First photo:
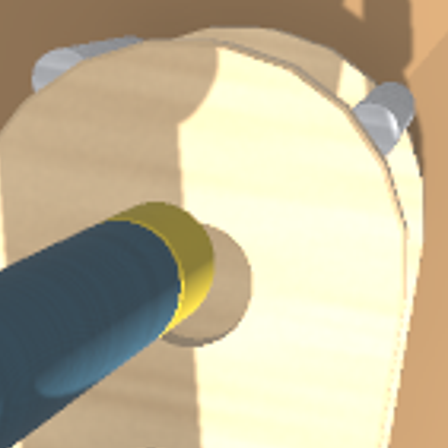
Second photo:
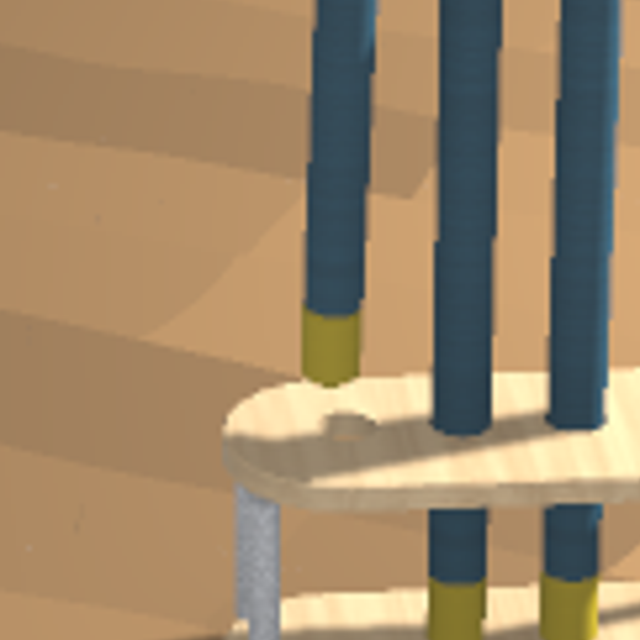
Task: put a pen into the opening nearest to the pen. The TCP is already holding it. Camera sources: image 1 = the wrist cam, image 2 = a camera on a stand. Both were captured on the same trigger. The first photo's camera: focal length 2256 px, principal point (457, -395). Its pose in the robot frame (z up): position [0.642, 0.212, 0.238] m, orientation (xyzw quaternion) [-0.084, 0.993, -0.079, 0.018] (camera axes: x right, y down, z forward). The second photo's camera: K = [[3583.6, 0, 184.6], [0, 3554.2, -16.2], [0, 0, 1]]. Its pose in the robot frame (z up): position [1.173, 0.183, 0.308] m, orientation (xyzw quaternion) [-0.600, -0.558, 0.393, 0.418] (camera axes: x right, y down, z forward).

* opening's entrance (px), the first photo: (192, 284)
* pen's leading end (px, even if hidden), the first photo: (158, 262)
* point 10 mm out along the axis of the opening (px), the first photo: (174, 302)
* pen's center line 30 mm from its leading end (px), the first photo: (54, 324)
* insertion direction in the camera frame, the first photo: [0.02, 0.16, 0.99]
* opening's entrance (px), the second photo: (345, 426)
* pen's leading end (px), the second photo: (329, 375)
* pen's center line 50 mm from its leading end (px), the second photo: (342, 92)
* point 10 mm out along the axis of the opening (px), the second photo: (346, 370)
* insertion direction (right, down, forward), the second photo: [0.00, 0.94, 0.34]
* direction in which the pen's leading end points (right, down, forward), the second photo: [-0.02, 0.91, 0.41]
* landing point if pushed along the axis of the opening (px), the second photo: (329, 432)
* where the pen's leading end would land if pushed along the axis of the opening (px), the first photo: (176, 246)
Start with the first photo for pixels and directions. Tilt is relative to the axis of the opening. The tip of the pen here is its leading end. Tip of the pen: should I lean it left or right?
Left.
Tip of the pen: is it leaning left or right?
Right.
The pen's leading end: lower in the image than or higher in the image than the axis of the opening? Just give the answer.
higher
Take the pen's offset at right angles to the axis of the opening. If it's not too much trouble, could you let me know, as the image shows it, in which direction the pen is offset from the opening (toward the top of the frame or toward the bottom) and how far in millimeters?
Toward the top of the frame, 3.1 mm
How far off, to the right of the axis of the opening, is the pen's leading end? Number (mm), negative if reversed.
-1.4
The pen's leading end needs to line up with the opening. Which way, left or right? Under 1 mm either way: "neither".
right
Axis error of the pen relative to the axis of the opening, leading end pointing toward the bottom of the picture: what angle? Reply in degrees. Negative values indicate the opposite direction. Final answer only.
0
